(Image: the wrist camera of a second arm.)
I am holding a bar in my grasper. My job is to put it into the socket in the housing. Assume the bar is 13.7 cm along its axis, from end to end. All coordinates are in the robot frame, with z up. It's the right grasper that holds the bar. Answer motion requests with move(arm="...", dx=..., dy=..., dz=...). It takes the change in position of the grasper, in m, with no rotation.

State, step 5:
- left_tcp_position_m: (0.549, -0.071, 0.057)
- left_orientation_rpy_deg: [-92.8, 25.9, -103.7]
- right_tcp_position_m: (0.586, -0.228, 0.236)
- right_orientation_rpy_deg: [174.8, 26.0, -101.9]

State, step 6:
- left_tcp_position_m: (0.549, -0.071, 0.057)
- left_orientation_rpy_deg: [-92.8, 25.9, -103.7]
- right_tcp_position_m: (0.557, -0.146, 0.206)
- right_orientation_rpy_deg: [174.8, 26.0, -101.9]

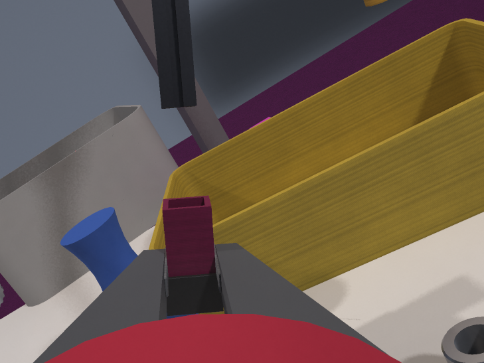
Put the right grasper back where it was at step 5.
move(arm="right", dx=0.029, dy=-0.082, dz=0.030)
